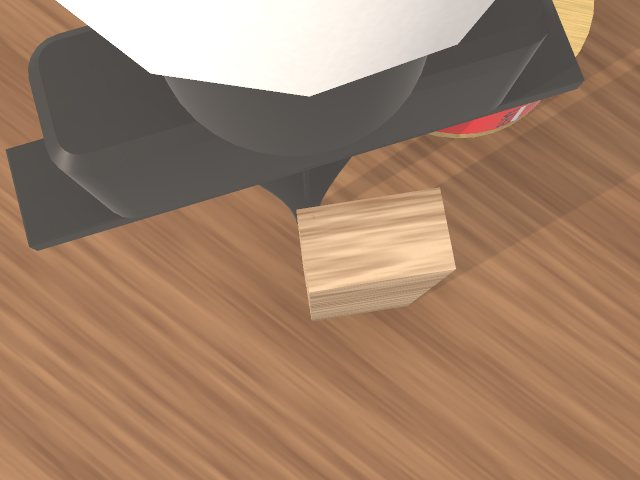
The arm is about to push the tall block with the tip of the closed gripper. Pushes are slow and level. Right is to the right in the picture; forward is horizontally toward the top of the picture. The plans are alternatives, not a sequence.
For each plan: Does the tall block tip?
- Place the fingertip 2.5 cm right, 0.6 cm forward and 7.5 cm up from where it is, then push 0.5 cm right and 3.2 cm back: Yes
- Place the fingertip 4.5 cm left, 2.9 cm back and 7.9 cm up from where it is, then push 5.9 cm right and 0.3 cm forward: Yes
